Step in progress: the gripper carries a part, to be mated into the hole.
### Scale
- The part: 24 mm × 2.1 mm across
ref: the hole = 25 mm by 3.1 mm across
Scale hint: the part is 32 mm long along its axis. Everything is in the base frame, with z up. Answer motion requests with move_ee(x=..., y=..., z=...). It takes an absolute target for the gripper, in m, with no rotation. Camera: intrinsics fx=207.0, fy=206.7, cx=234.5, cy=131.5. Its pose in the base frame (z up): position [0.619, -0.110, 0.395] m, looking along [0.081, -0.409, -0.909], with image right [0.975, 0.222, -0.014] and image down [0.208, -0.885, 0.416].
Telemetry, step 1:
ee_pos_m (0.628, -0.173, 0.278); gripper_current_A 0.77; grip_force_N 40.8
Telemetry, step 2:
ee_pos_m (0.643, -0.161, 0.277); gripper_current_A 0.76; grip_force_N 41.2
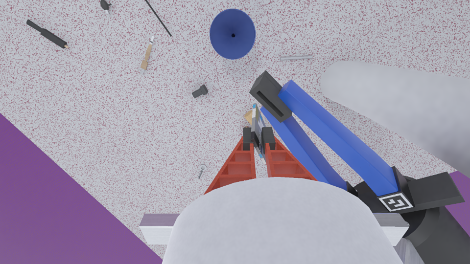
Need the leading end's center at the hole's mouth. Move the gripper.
move_ee(x=0.648, y=-0.152, z=0.273)
